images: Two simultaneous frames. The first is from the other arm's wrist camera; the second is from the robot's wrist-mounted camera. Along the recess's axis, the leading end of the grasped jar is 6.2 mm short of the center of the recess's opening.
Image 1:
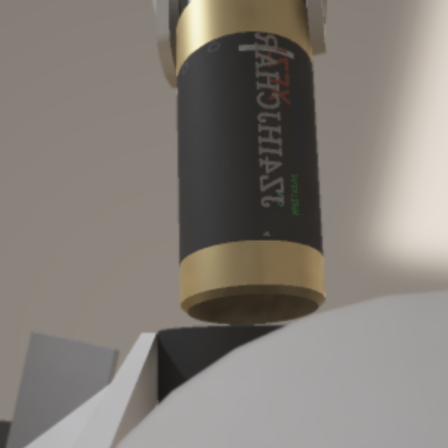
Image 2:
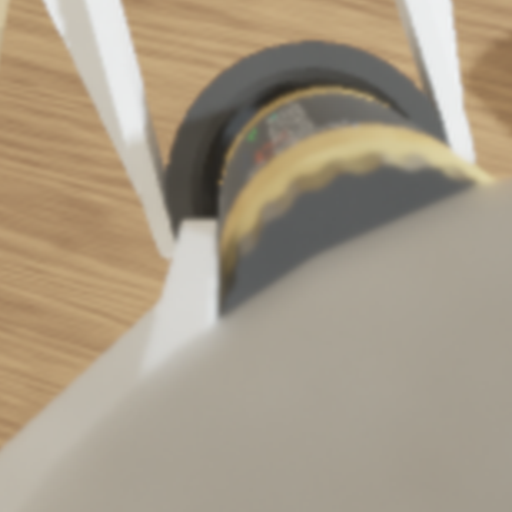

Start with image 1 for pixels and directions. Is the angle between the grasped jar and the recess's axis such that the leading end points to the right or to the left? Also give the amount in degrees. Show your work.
Leading end at (252, 311)
50 mm back along its center line: (246, 154)
If it were straight, that would be at (252, 143)
The difference has a component of 6.0 px to the left
At about 3.3 px/mm, that's 6.0 / 3.3 = 1.8 mm
Its back end leans asin(1.8 / 50) = 2° that way, so its leading end points to the right
Final answer: right, 2°
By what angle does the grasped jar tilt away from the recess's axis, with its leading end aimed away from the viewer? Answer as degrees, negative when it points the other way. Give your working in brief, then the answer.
Leading end at (252, 311)
50 mm back along its center line: (246, 154)
If it were straight, that would be at (252, 143)
The difference has a component of 9.1 px away from the viewer
At about 1.32 px/mm, that's 9.1 / 1.32 = 6.9 mm
Its back end leans asin(6.9 / 50) = 8° that way, so its leading end points toward the viewer
Final answer: -8
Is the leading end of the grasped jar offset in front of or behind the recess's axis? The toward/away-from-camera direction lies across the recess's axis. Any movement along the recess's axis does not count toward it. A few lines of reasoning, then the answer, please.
Leading end at (252, 311), recess at (261, 331)
Gap along the axis ≈ 6.2 mm
Pushed straight in, it lands at (252, 331)
Its miss has a component of 0.2 px away from the viewer
Scale that way ≈ 0.18 px/mm
Offset = 0.2 / 0.18 = 1.1 mm
Final answer: behind
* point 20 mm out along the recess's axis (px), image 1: (261, 264)
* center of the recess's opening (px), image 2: (310, 189)
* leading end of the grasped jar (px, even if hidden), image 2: (325, 193)
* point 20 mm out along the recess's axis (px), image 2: (311, 192)
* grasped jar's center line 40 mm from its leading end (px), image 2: (343, 230)
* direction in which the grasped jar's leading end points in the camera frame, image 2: [0.00, -0.22, 0.98]
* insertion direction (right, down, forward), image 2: [0.06, -0.09, 0.99]
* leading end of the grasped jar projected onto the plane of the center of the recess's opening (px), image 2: (324, 192)
